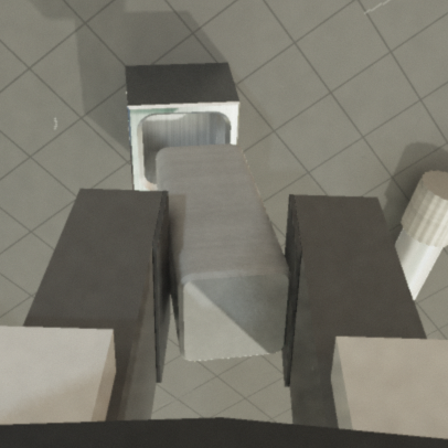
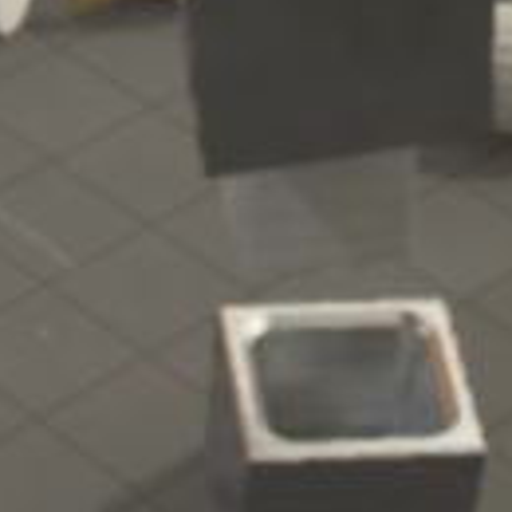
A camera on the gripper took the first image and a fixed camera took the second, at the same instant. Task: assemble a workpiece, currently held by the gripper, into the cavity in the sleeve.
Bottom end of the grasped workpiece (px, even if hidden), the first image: (199, 182)
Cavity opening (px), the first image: (184, 152)
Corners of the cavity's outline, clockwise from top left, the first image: (141, 118), (226, 114), (224, 183), (144, 188)
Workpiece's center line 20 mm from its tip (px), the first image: (217, 249)
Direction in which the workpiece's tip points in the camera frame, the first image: [-0.15, -0.54, 0.83]
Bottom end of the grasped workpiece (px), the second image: (318, 221)
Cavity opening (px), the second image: (349, 374)
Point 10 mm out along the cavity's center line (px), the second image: (362, 279)
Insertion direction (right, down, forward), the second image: [-0.01, 0.68, 0.73]
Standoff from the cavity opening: 15.2 mm
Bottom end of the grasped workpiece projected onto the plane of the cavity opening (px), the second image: (299, 368)
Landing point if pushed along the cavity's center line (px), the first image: (190, 133)
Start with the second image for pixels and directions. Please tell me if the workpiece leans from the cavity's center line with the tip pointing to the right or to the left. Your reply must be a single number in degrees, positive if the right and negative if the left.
7
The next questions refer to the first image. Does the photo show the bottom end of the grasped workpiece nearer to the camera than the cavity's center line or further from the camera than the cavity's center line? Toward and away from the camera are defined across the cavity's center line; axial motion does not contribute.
Nearer
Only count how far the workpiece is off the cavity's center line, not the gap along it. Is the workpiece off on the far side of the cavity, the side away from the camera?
No
